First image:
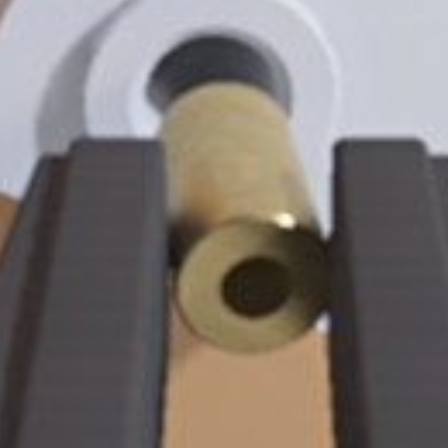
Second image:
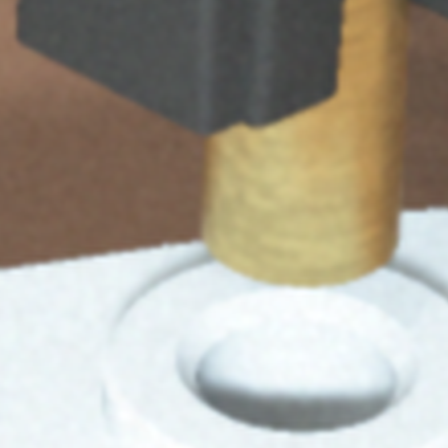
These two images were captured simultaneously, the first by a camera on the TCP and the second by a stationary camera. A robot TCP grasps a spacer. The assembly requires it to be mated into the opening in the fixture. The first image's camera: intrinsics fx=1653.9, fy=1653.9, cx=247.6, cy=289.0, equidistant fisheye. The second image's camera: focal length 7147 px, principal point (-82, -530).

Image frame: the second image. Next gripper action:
It's lined up and straight, so push it straight in.
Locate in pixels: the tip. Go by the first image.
(223, 148)
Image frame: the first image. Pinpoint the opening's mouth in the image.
(212, 102)
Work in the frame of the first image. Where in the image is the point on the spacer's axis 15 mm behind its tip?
(245, 242)
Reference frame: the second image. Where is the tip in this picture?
(300, 231)
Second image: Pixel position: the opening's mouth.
(297, 360)
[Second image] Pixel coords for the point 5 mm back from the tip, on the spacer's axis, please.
(303, 154)
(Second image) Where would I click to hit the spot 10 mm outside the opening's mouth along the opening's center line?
(301, 208)
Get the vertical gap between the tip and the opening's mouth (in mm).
8.5
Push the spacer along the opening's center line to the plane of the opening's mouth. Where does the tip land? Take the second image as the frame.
(296, 360)
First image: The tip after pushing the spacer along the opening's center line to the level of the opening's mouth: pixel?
(212, 102)
